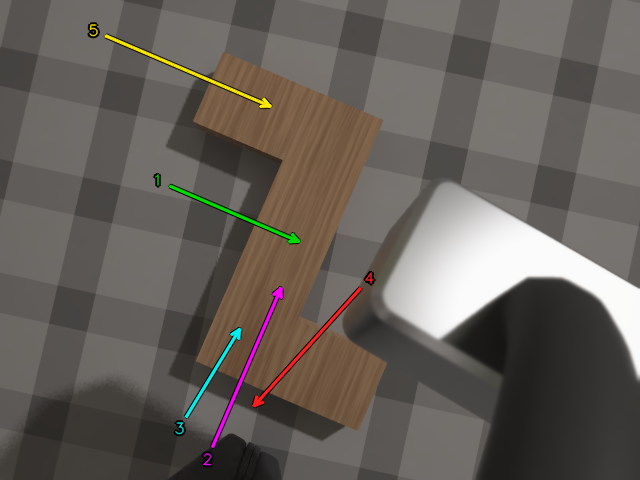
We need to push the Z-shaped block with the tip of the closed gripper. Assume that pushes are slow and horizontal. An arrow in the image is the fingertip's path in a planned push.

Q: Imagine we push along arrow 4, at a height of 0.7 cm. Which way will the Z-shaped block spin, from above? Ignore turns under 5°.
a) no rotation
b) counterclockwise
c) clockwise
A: c
